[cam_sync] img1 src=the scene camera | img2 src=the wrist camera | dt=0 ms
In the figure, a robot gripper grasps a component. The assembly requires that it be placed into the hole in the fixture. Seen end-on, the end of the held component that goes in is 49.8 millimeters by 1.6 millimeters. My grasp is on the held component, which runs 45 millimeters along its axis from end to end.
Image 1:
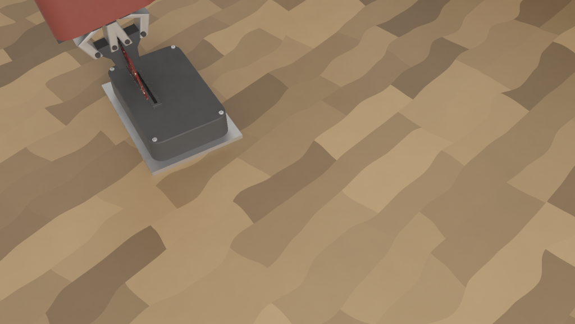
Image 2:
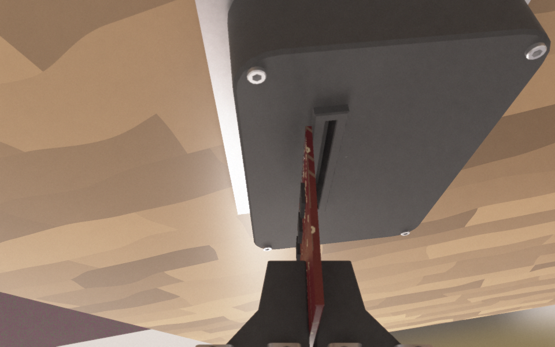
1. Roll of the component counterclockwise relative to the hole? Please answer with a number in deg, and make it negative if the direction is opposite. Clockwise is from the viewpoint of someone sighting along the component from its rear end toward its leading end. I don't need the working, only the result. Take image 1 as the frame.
0
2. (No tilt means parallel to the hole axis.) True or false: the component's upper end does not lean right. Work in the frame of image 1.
true
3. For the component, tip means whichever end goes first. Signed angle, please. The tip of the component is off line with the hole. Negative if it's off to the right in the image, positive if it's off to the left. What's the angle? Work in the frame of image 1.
-8°
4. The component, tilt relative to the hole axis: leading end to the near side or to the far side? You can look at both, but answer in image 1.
Near side
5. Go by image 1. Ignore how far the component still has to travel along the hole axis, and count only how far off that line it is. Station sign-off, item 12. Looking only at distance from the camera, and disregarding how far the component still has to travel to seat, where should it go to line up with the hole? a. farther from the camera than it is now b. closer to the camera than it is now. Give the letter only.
a
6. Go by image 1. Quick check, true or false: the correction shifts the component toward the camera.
False
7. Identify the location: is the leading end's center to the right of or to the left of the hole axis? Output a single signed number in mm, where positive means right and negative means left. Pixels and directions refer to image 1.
-5.8
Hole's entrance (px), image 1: (145, 86)
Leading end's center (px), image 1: (138, 86)
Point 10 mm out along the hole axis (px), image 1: (143, 78)
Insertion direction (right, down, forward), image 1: [0.03, 0.66, 0.75]
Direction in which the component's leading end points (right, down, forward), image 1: [0.19, 0.68, 0.70]
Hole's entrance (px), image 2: (321, 173)
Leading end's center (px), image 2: (303, 184)
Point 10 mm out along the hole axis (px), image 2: (327, 203)
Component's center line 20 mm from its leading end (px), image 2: (306, 245)
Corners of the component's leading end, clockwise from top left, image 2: (305, 127), (311, 127), (302, 225), (297, 225)
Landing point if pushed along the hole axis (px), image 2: (301, 175)
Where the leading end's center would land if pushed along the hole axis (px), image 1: (139, 88)
